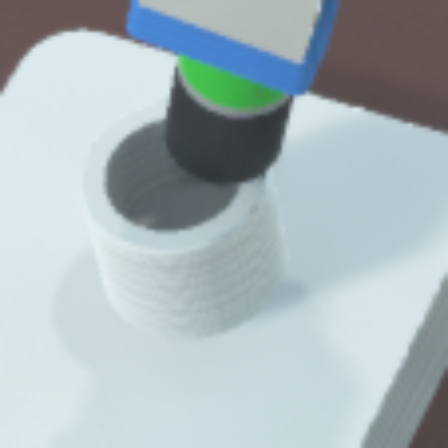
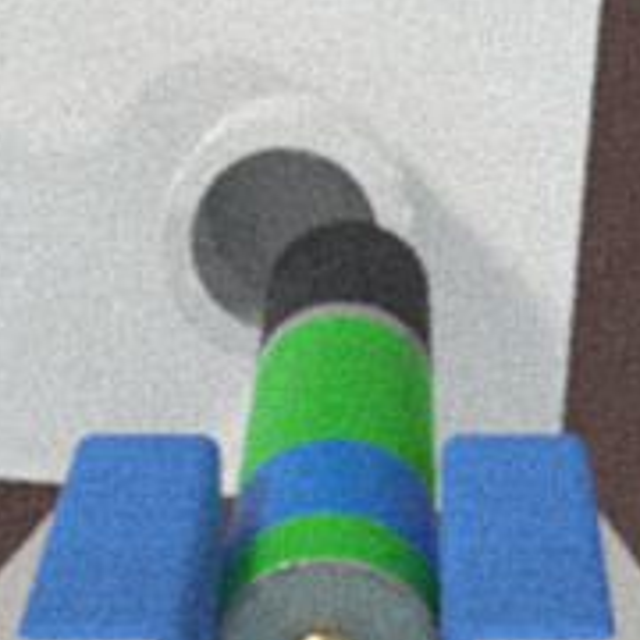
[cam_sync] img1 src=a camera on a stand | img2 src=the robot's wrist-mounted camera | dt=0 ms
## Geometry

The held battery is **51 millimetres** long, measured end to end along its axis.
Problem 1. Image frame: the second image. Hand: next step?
Tilt the held battery's back end 15° toward the top of the picture, pivoting on its leading end. Move the held battery 5.8 mm left and 4.3 mm toward the top of the picture. Then guide it straight in.
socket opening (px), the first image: (174, 173)
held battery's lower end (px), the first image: (223, 134)
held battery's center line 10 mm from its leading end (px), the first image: (232, 91)
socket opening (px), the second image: (284, 240)
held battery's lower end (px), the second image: (349, 292)
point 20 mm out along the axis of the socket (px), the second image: (271, 287)
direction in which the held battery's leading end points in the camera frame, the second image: [0.00, -0.34, 0.94]
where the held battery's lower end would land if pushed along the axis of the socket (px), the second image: (349, 288)
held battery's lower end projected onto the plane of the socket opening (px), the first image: (225, 143)
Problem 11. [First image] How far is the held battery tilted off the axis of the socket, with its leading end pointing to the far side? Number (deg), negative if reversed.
8
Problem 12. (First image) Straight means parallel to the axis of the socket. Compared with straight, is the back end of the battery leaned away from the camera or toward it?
Toward the camera
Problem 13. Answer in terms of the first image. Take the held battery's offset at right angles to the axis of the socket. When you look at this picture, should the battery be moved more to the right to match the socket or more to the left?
left
